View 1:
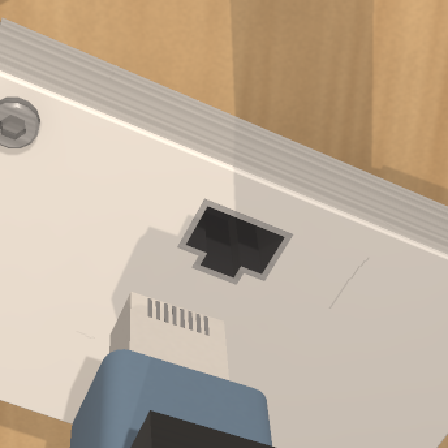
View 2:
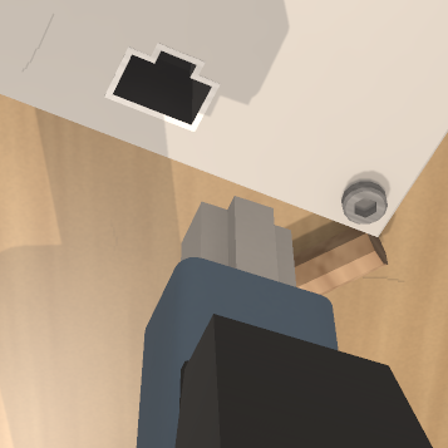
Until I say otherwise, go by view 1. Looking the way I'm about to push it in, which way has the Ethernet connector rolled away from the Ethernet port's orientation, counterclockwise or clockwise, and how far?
Counterclockwise, 3°.

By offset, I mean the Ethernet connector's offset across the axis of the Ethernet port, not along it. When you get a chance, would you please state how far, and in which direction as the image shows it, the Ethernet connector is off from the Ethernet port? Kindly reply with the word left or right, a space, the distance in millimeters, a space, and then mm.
left 9 mm

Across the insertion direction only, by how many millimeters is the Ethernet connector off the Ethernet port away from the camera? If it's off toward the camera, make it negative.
-6 mm

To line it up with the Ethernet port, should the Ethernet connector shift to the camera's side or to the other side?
the other side

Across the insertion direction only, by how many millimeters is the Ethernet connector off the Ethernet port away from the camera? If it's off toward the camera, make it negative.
-6 mm
